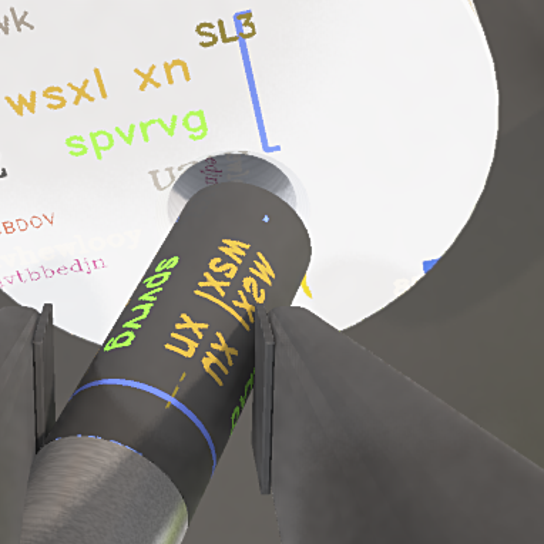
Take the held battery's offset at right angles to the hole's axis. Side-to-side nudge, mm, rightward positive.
-1.7 mm
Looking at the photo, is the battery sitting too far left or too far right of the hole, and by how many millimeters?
Too far right, 1.7 mm
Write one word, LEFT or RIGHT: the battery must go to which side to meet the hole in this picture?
LEFT
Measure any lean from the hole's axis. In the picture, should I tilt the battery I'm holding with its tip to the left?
Yes
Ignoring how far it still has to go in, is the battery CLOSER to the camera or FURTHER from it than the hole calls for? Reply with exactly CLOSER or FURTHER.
CLOSER
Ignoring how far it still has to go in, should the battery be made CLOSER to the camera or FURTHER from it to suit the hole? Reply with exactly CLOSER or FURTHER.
FURTHER
